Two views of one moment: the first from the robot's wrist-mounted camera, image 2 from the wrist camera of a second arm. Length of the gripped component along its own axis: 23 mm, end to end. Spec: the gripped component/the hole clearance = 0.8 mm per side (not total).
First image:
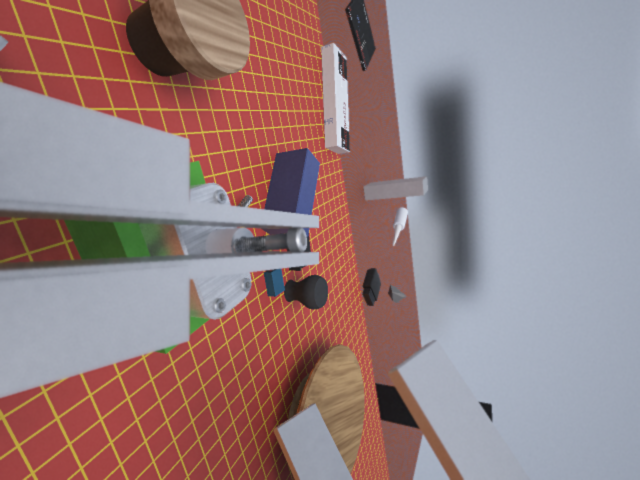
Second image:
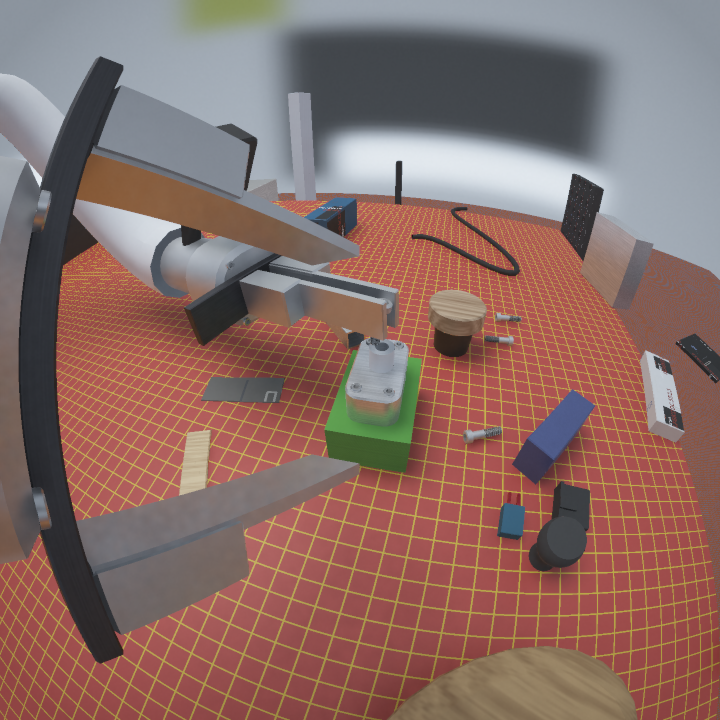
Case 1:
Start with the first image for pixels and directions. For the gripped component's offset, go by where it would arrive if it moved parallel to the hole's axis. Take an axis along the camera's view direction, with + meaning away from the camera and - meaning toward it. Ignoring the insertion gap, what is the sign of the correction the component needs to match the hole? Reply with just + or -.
+

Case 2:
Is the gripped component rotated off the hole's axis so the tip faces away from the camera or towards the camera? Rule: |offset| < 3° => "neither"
Towards

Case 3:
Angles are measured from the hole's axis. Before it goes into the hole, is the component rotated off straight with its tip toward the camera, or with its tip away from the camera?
It's rotated with its tip toward the camera.
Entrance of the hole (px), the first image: (243, 246)
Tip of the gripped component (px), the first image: (237, 246)
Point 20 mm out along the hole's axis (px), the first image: (294, 244)
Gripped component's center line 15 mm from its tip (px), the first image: (279, 241)
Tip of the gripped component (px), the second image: (374, 342)
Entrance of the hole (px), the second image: (381, 346)
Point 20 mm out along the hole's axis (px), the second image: (383, 310)
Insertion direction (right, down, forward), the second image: [0.01, 0.76, 0.65]
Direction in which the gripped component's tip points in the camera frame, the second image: [-0.16, 0.73, 0.67]
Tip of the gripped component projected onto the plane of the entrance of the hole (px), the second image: (374, 343)
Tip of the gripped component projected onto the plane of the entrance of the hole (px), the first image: (235, 246)
